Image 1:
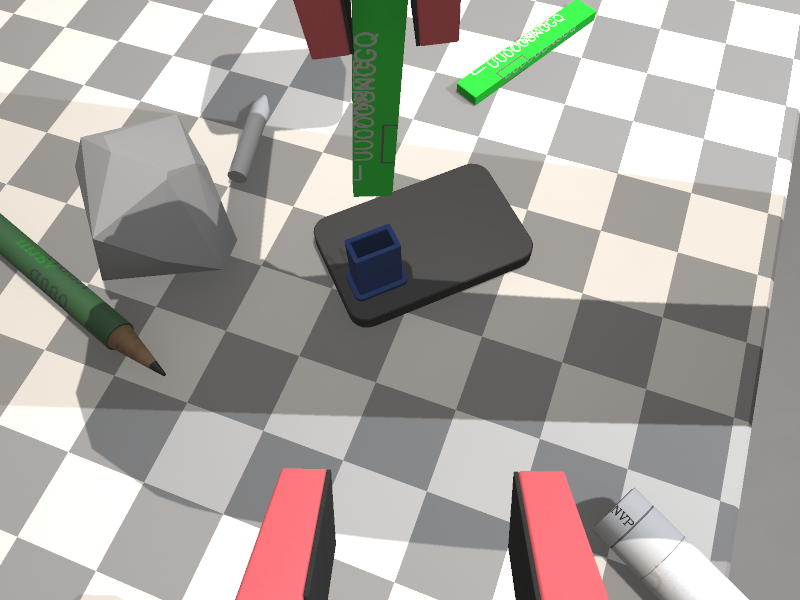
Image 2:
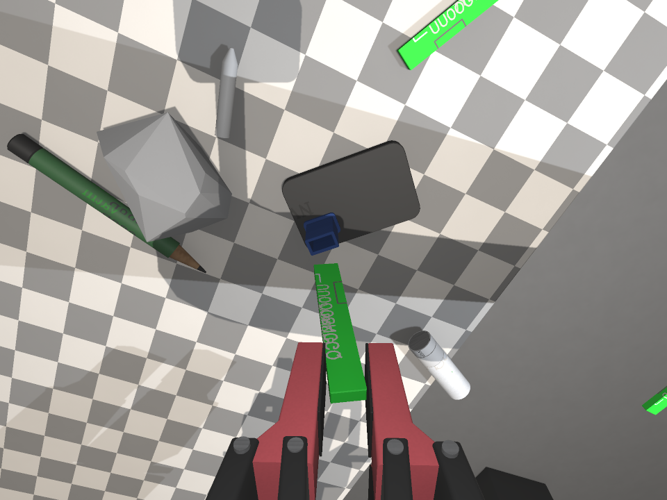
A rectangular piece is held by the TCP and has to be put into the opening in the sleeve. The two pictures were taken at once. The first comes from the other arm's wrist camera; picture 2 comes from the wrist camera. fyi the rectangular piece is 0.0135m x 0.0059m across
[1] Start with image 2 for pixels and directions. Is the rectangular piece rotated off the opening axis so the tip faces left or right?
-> Left
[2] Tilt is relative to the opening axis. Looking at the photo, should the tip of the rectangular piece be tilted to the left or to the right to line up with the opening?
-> To the right.
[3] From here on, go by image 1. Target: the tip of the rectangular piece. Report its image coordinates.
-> [372, 189]
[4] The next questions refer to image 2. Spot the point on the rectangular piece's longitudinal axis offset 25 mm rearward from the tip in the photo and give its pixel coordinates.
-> [330, 293]
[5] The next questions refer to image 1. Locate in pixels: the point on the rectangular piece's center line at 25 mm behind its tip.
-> [374, 143]
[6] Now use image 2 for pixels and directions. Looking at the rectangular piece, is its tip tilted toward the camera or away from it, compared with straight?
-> toward
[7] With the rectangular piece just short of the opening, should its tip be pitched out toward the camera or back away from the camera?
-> Back away from the camera
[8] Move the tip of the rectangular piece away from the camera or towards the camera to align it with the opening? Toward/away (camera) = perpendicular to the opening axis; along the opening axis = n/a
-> Away
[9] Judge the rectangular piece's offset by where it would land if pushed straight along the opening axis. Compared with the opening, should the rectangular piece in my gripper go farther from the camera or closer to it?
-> It should go farther from the camera.
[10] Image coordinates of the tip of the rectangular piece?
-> [325, 268]
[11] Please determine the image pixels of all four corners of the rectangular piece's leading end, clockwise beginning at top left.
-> [313, 264], [337, 262], [337, 271], [314, 273]
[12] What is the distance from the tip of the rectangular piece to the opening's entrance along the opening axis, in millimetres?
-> 32
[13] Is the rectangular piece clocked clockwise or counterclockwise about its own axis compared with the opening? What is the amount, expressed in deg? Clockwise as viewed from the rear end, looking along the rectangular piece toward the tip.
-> 19° clockwise
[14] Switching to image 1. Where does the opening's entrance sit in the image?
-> [372, 243]
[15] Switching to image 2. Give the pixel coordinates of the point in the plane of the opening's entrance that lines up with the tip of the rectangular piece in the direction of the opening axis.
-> [325, 242]
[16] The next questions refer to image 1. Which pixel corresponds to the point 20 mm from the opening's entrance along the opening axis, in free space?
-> [369, 213]
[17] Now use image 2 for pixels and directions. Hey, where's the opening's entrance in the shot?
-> [322, 243]
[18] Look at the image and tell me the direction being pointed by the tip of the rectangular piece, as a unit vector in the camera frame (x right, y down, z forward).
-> [-0.11, -0.49, 0.87]
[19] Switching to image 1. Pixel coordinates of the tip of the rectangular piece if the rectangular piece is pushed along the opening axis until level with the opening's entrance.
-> [377, 240]
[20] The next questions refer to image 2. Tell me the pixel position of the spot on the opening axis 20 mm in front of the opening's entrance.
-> [322, 258]
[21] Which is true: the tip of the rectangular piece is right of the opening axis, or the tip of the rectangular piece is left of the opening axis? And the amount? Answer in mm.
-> 2 mm right
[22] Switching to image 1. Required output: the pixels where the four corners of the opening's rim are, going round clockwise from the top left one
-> [350, 242], [386, 228], [394, 243], [357, 257]
